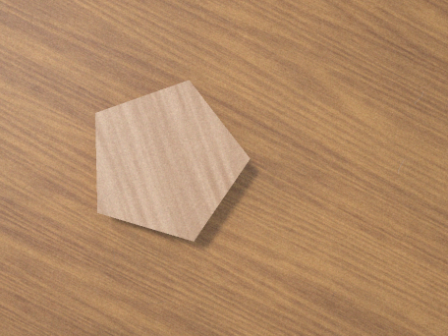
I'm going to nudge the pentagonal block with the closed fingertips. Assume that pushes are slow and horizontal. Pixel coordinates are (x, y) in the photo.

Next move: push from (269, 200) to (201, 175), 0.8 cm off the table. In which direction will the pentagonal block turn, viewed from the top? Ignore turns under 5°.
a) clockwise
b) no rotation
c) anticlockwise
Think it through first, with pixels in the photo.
In the photo, it goes mostly left.
The center of mass is at (164, 161).
The push's line passes through the center of mass.
Pushing left, through the center of mass, slides it with almost no turn.
Answer: b
